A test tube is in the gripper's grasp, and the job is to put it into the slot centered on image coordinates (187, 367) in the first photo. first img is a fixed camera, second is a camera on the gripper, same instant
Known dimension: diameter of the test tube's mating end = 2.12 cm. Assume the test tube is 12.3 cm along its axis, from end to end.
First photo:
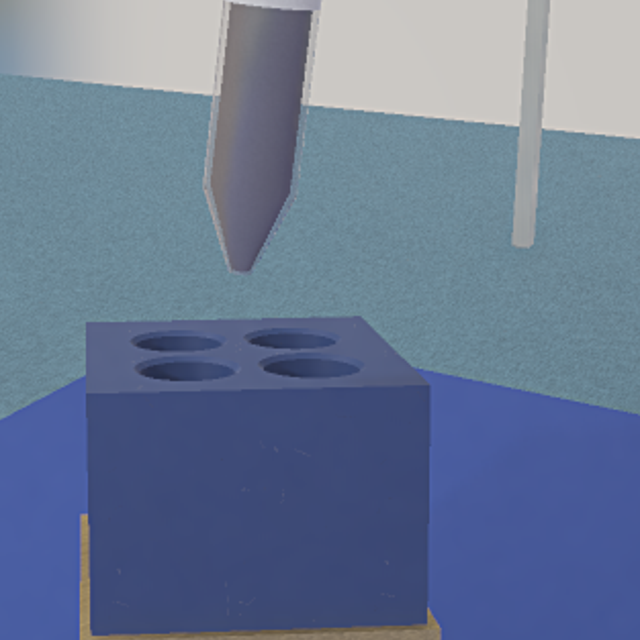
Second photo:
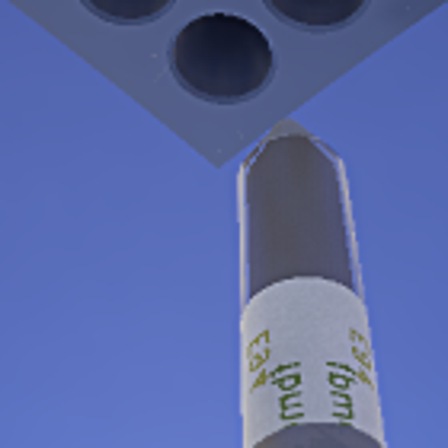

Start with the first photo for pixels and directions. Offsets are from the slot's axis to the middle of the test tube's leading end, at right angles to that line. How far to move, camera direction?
13 mm away from the camera.

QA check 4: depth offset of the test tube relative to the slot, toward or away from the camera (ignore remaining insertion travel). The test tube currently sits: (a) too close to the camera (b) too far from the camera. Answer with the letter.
a

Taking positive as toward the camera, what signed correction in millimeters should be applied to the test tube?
-13 mm

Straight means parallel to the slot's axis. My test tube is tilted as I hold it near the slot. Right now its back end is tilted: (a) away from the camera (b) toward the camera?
b

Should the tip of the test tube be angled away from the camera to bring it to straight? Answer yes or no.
no

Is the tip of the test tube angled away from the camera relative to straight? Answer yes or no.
yes

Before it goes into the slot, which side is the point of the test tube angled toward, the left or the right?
It's angled toward the left.

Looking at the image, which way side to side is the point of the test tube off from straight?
Left

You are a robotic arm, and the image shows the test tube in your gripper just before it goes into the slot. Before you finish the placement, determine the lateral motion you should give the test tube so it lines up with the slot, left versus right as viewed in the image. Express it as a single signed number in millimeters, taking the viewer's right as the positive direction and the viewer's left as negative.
-13 mm

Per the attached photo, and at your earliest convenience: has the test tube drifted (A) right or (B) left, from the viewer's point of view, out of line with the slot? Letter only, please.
A
